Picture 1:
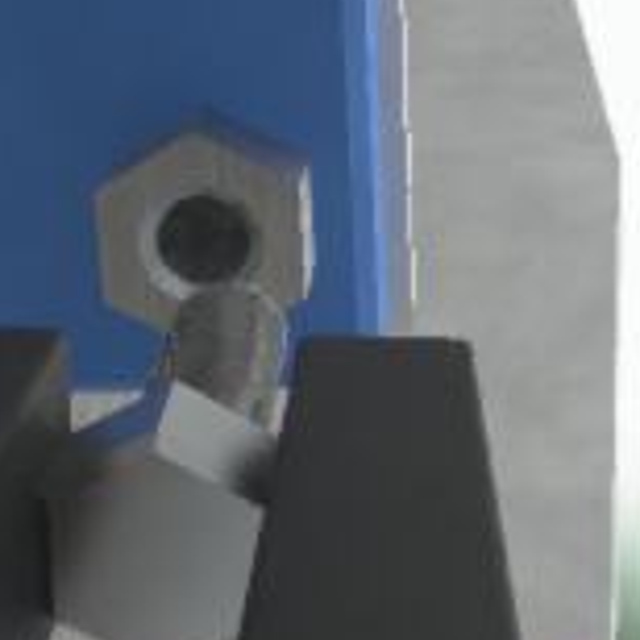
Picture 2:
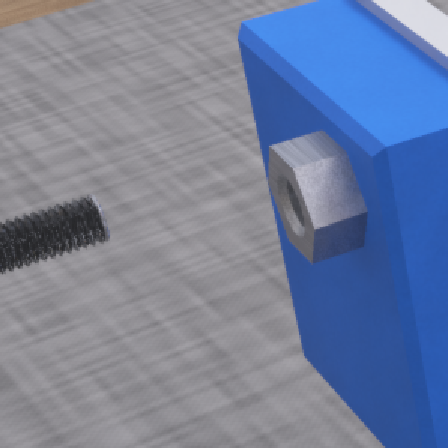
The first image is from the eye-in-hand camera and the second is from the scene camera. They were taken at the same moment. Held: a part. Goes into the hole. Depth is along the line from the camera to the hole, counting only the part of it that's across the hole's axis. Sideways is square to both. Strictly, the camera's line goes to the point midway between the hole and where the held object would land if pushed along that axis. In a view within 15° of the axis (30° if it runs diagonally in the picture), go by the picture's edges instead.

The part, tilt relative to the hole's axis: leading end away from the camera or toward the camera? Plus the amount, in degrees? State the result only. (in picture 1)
0.0 degrees

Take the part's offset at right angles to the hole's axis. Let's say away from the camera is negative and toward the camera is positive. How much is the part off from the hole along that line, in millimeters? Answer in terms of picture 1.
+5.7 mm

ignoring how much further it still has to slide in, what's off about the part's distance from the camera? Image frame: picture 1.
it's too close
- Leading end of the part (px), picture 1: [230, 332]
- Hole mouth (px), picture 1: [201, 245]
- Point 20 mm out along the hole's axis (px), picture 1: [165, 334]
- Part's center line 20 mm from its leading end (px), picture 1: [189, 465]
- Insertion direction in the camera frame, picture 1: [-0.01, -0.33, 0.94]
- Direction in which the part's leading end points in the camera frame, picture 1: [-0.01, -0.33, 0.94]
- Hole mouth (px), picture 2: [290, 205]
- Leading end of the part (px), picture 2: [100, 217]
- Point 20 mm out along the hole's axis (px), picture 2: [172, 243]
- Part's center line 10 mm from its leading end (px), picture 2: [36, 237]
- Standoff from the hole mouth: 29.0 mm
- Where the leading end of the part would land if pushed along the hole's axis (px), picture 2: [275, 163]
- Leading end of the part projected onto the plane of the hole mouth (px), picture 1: [271, 203]
